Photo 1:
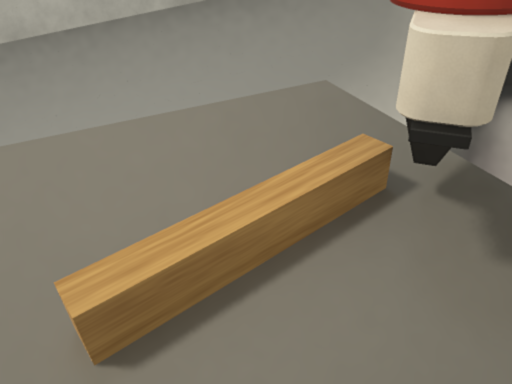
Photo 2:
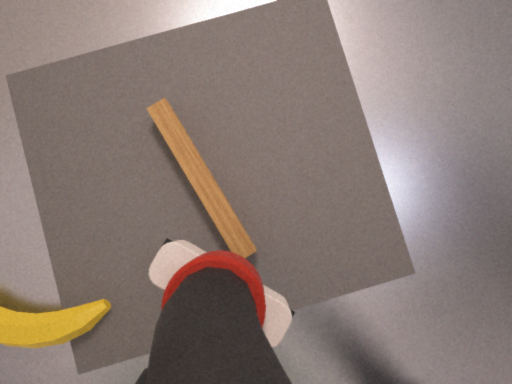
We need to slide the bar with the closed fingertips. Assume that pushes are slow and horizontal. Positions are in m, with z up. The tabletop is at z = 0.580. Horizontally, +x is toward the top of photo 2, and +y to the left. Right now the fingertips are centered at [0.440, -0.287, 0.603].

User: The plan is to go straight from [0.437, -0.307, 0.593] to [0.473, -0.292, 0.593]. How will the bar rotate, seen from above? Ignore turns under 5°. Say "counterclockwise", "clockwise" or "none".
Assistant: none

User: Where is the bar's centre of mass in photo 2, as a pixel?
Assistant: [202, 180]
